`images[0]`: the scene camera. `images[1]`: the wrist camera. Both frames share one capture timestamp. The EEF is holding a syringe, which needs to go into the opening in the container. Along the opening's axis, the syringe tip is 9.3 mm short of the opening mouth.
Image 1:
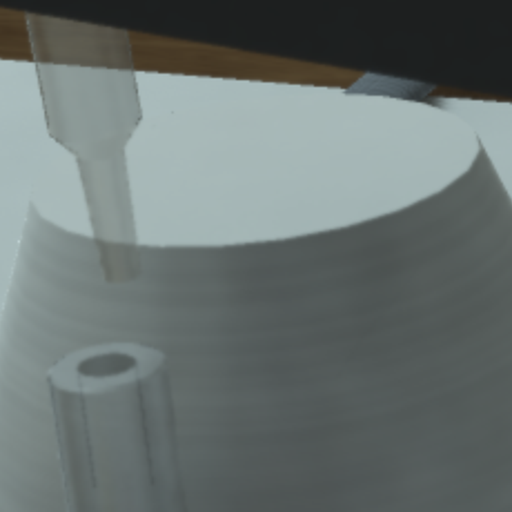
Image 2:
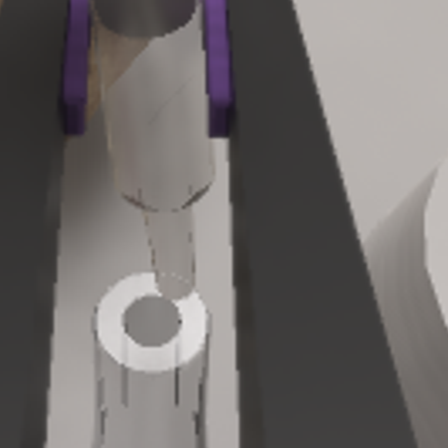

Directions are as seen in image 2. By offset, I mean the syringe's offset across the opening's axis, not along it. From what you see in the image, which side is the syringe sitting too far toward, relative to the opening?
The right
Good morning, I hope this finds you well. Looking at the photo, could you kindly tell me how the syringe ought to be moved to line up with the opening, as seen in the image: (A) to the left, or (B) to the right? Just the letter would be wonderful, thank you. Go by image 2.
A
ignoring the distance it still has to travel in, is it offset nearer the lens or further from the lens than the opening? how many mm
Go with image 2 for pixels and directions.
nearer the lens, 2.0 mm
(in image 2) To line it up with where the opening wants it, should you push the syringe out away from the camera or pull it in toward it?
Push out
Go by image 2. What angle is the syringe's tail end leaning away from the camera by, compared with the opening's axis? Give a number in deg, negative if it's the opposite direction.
0
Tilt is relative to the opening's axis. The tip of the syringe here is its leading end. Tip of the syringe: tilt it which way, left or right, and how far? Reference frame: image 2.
5° to the left
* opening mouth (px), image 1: (106, 365)
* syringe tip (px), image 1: (122, 274)
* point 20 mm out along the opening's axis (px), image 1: (81, 184)
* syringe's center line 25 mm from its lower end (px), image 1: (81, 49)
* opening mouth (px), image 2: (151, 320)
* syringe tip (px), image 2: (175, 283)
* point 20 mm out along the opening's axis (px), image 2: (153, 195)
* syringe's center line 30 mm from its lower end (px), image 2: (153, 69)
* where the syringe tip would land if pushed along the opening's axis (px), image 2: (173, 338)
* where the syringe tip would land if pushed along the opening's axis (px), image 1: (133, 357)
